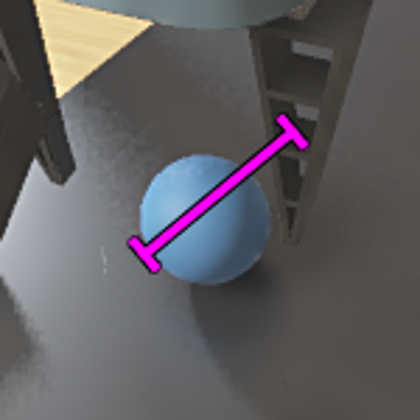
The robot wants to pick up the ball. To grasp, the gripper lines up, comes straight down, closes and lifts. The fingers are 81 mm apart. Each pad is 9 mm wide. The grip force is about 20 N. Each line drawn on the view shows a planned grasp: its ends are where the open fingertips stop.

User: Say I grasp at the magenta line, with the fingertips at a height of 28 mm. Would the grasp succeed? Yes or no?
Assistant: Yes
